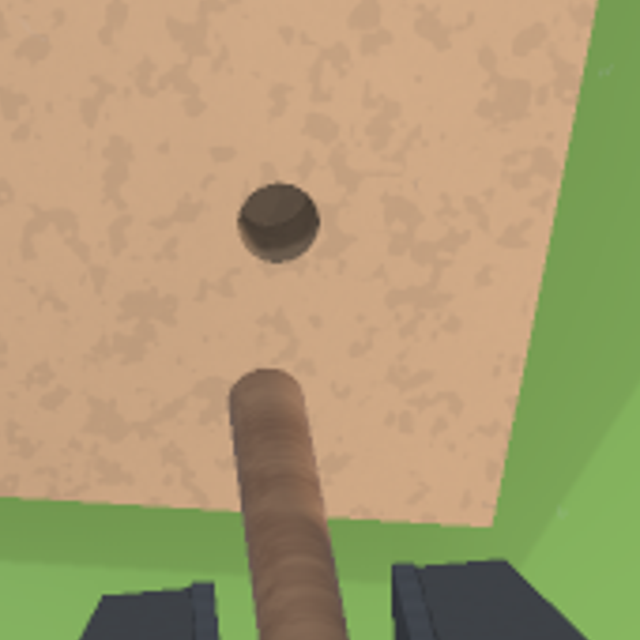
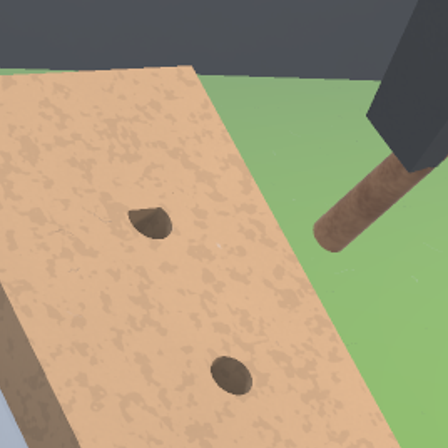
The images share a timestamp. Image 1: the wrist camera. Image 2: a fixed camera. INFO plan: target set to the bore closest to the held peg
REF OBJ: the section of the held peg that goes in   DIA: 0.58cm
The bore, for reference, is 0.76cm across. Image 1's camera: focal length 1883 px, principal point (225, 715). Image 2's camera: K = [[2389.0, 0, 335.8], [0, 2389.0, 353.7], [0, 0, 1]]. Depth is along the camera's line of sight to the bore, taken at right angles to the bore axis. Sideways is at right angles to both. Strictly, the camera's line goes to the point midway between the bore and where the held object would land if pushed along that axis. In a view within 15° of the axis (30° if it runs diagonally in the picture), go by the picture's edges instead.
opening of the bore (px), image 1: (278, 223)
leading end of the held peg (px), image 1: (265, 401)
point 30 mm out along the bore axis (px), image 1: (308, 352)
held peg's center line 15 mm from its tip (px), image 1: (284, 516)
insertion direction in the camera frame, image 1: [-0.06, -0.56, 0.83]
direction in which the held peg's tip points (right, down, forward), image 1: [-0.07, -0.66, 0.75]
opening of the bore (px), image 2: (231, 375)
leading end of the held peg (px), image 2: (329, 235)
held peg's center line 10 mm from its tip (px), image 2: (366, 202)
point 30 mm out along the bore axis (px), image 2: (319, 266)
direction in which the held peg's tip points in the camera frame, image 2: [-0.55, 0.46, 0.69]
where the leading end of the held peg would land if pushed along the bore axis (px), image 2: (213, 380)
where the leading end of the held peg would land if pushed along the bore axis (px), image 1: (235, 224)

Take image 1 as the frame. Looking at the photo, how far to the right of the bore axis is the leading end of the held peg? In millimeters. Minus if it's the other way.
-3.9

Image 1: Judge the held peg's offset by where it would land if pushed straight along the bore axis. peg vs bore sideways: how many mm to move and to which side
3.9 mm, right

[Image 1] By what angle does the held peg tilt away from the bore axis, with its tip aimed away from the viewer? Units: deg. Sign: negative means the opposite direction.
-7.6

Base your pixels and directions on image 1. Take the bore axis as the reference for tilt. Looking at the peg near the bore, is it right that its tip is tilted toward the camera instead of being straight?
Yes
